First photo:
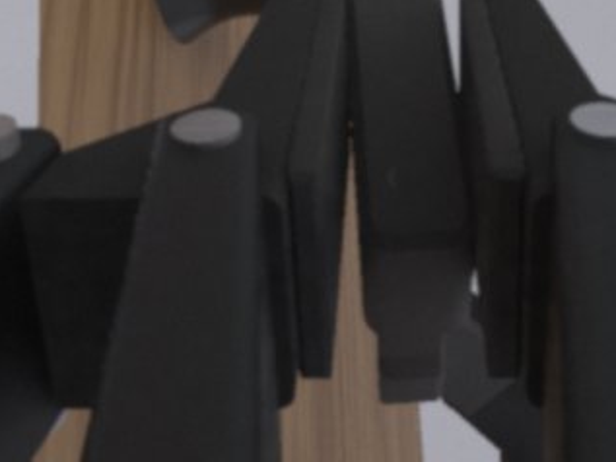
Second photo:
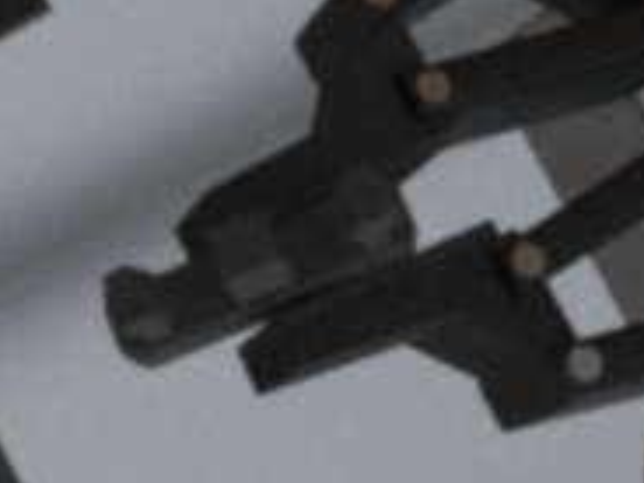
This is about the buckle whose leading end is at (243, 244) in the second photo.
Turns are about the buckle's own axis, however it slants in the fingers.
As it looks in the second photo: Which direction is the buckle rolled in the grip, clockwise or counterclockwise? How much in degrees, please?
4 deg clockwise
